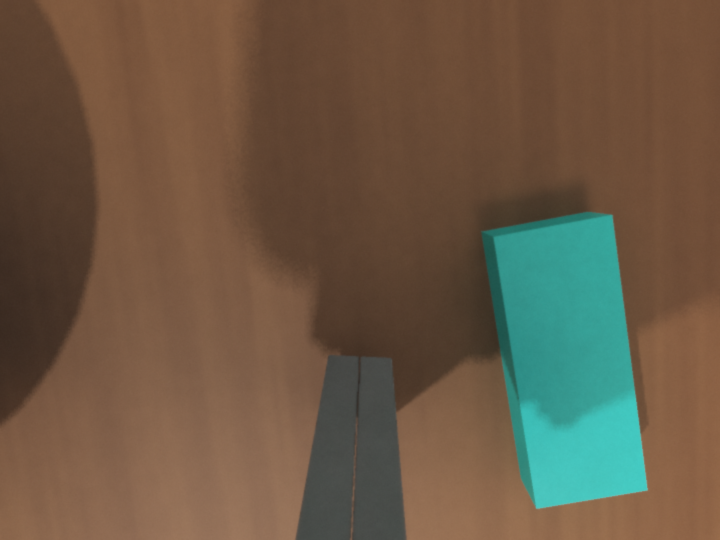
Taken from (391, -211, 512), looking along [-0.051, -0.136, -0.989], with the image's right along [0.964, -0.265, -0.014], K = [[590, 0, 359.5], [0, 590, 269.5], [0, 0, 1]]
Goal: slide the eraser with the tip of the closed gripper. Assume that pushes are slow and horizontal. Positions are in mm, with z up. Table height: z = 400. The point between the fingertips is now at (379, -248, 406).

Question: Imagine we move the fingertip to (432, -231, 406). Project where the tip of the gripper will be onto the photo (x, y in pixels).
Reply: (618, 230)

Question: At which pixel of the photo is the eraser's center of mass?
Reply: (562, 358)

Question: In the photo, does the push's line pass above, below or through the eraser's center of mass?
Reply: Above it

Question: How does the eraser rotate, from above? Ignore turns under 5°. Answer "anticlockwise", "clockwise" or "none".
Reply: clockwise

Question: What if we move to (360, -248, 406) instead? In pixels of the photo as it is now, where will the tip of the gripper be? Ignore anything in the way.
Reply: (259, 421)

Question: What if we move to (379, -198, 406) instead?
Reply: (281, 127)
